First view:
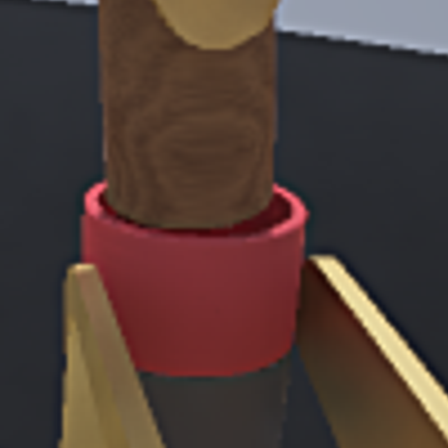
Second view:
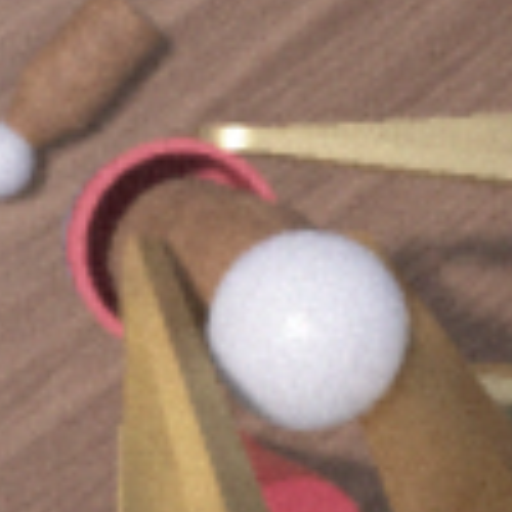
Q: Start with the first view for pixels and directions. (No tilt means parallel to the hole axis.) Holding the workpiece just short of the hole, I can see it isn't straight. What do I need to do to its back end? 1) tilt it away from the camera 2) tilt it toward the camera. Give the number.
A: 1
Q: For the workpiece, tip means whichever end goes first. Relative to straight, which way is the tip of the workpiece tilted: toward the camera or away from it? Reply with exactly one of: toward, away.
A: away
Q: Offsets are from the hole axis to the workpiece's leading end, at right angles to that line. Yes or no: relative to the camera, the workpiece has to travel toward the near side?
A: No
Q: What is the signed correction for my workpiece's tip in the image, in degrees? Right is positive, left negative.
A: -3.4°
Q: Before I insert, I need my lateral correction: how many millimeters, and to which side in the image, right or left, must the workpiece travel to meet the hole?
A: 1 mm, right
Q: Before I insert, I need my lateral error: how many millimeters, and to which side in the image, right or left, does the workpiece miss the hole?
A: 1 mm, left
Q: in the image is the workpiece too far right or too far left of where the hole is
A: too far left
